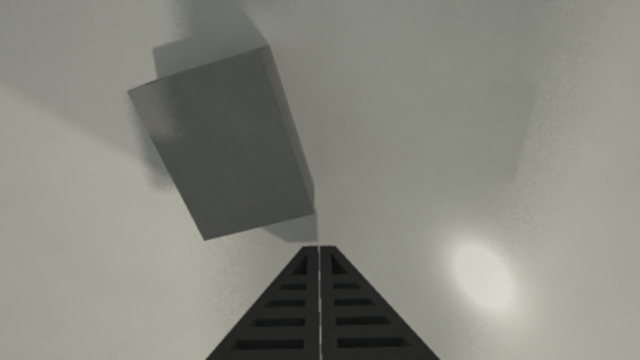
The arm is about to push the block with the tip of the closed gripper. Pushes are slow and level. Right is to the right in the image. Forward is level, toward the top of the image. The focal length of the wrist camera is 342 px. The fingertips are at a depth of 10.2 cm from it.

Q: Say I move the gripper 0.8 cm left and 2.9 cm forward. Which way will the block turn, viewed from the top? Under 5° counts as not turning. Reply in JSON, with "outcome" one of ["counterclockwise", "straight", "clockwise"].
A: {"outcome": "counterclockwise"}

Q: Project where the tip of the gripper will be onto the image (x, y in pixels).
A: [289, 170]

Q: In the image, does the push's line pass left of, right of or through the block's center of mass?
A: Right of it
